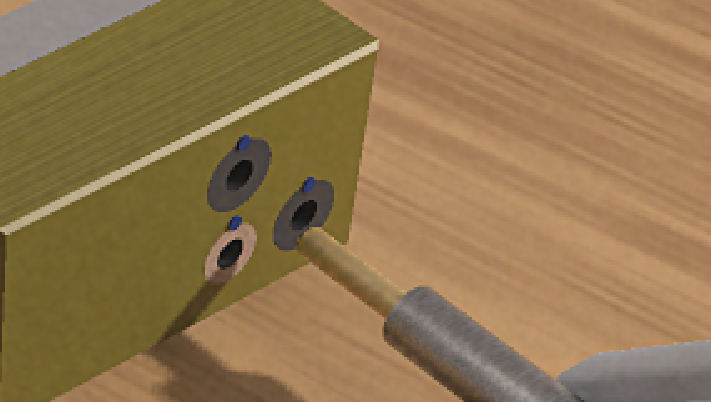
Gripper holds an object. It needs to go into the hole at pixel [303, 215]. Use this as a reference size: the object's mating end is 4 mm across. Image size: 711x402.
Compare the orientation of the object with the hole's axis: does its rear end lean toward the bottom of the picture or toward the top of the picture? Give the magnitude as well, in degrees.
0 degrees
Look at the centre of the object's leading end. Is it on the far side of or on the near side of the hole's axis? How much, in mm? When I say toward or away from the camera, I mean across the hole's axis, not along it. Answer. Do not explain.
6.2 mm to the near side
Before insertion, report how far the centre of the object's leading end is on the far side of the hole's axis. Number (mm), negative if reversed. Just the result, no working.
-6.2
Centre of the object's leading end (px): (305, 238)
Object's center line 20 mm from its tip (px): (420, 323)
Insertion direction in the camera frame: [-0.58, -0.59, 0.56]
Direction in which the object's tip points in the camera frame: [-0.58, -0.59, 0.56]
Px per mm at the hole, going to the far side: 4.2
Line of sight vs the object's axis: 59 degrees
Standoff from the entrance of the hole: 6.1 mm
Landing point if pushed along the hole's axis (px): (272, 213)
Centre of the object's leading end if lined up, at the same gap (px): (336, 239)
